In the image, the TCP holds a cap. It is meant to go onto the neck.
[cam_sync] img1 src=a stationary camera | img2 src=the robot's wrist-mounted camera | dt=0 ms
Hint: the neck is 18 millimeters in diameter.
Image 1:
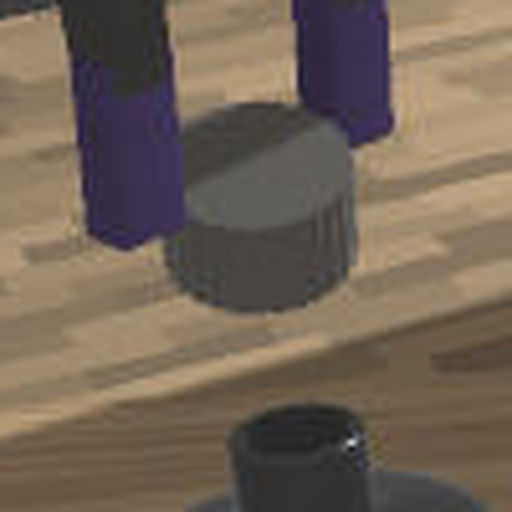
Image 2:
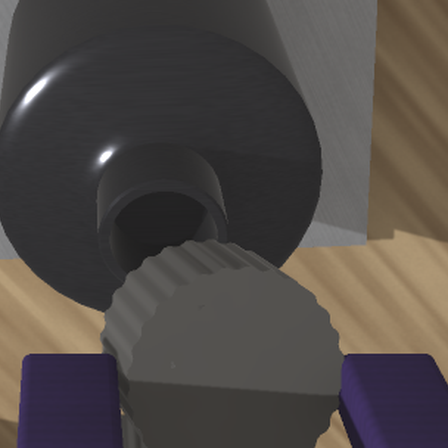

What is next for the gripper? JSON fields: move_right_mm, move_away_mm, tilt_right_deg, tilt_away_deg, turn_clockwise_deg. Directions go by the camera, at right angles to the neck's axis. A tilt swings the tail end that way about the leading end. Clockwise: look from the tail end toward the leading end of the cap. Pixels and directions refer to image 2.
{"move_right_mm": -2.9, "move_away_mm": 1.3, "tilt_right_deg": -13, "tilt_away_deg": 16, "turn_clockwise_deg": 0}
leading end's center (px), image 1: (261, 249)
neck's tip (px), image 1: (295, 431)
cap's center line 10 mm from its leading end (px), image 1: (256, 189)
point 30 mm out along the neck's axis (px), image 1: (265, 217)
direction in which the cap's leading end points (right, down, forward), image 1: [-0.06, 0.73, 0.68]
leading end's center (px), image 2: (200, 341)
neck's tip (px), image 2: (163, 239)
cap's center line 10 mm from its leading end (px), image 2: (225, 366)
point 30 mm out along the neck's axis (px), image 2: (179, 367)
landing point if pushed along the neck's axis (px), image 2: (183, 228)
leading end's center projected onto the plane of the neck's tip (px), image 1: (289, 442)
